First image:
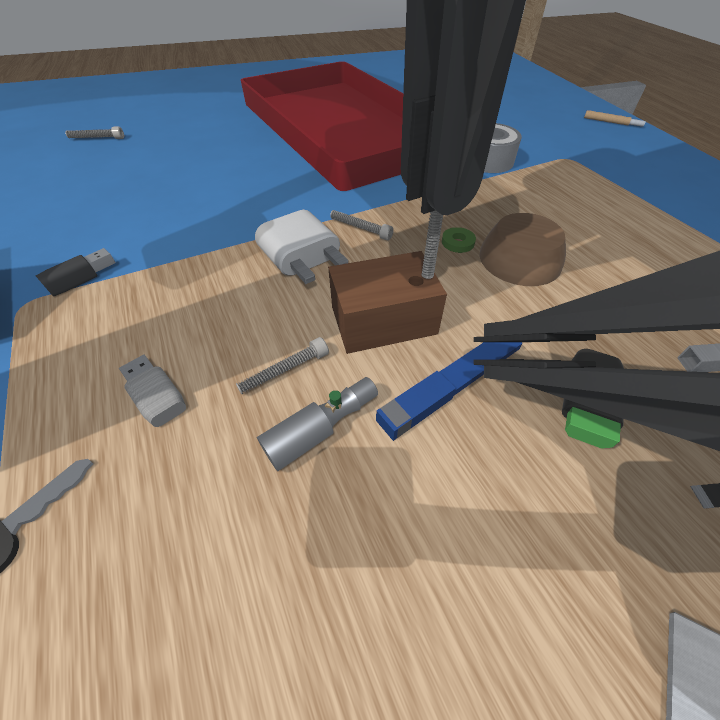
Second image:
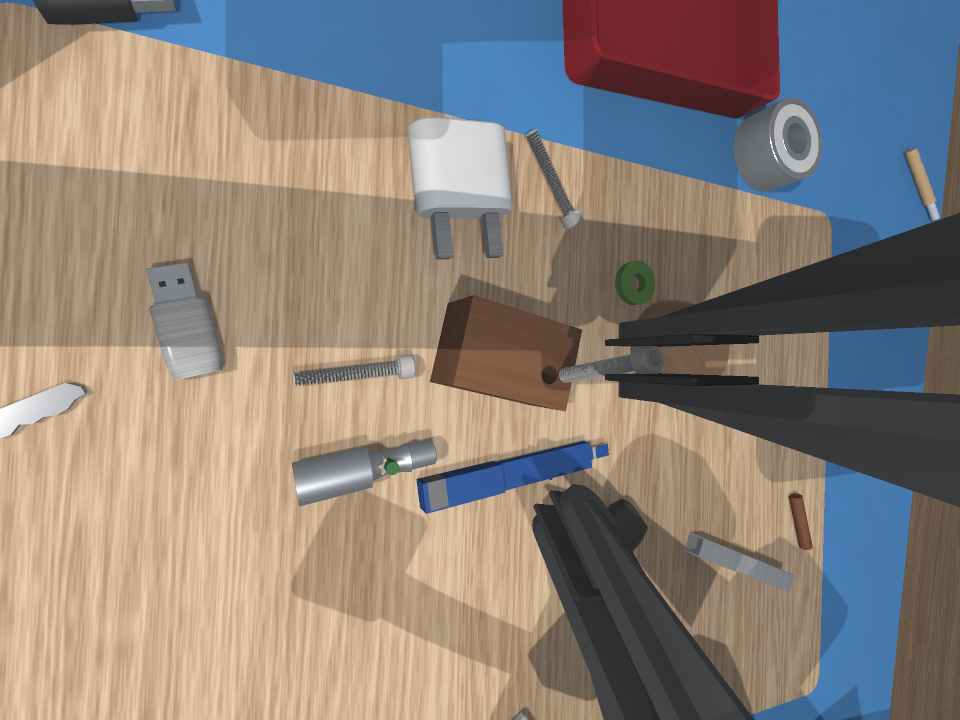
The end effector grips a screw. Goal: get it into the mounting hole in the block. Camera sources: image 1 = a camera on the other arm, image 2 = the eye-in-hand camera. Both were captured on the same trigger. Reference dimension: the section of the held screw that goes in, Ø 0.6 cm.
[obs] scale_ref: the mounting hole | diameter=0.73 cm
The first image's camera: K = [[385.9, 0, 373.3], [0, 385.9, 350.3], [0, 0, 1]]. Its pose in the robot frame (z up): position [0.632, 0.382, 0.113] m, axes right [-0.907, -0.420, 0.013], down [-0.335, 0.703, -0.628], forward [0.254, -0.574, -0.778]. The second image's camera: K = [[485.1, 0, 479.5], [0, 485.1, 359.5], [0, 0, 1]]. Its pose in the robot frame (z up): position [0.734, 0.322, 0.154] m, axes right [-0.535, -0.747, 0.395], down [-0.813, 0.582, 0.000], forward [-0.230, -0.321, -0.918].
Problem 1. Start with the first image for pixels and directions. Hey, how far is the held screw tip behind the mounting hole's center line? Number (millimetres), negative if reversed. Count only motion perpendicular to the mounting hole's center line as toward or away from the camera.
3.9

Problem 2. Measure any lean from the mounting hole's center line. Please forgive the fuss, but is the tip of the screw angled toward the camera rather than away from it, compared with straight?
Yes

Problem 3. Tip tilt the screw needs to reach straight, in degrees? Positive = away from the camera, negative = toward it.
+11°
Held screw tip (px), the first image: (427,275)
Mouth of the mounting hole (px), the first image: (416,280)
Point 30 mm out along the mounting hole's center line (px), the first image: (423,225)
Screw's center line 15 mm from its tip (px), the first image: (431,246)
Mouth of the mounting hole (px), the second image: (549,375)
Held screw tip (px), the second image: (564,375)
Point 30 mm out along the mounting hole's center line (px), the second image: (596,377)
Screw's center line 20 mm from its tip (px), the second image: (600,368)
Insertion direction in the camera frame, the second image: [-0.40, 0.00, 0.92]
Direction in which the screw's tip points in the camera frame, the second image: [-0.49, 0.15, 0.86]
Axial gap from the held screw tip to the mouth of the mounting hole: 0.6 mm
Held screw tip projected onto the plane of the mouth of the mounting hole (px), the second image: (563,375)
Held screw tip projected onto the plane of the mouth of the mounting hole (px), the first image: (427,276)

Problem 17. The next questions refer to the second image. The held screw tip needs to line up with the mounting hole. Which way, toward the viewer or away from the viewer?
Toward
